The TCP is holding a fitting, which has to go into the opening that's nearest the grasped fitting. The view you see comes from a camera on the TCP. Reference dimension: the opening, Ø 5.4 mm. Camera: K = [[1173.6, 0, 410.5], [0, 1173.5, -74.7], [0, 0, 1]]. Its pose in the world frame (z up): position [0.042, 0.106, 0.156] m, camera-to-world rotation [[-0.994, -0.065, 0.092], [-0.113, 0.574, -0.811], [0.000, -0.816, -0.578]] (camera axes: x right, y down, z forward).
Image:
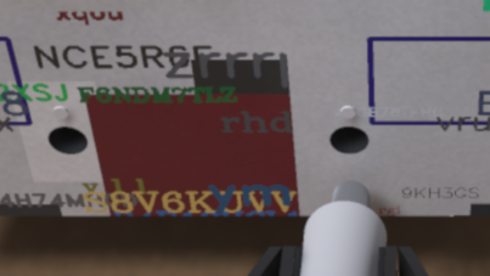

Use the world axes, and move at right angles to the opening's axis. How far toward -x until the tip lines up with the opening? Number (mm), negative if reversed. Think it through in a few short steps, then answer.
Move to the right ≈ -0.7 mm, along [-0.99, -0.11, -0.07]
Move away from the viewer ≈ -8.5 mm, along [0.07, 0.01, -1.00]
x: -0.7 × -0.99 + -8.5 × 0.07 = 0.1 mm
Final answer: -0.1

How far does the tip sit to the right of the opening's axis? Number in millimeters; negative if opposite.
+0.7

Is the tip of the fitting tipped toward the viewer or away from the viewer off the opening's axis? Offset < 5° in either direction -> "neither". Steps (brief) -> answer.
If it were straight, the fitting would be seen about 48° from end-on
It's seen about 33° from end-on
Its rear end leans 48 - 33 = 15° toward the viewer, so its tip points away from the viewer
Final answer: away

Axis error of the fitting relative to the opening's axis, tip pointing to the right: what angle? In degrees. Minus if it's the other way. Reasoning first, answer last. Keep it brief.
Tip at [351, 195]
10 mm back along its center line: [345, 237]
If it were straight, that would be at [348, 253]
The difference has a component of 4.2 px to the left
At about 7.6 px/mm, that's 4.2 / 7.6 = 0.6 mm
Its rear end leans asin(0.6 / 10) = 3° that way, so its tip points to the right
Final answer: +3

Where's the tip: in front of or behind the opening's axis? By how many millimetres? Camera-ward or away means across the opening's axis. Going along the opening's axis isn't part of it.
8.5 mm behind

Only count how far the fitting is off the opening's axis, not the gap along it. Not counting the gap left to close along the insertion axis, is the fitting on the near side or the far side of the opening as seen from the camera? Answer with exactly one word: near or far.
far

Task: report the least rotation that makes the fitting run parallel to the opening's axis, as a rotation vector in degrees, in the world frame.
[-16, -2, 2]

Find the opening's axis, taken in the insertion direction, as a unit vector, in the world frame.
[0.11, -0.99, 0.00]

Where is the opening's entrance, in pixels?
[349, 140]

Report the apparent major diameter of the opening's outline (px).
39

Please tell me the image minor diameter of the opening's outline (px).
28

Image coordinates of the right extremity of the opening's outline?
[368, 141]

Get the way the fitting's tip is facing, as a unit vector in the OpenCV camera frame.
[0.03, -0.33, 0.94]

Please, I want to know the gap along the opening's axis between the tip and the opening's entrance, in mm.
2.3

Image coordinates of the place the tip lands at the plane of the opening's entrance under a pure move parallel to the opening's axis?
[352, 183]

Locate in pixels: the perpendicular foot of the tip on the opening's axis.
[348, 152]
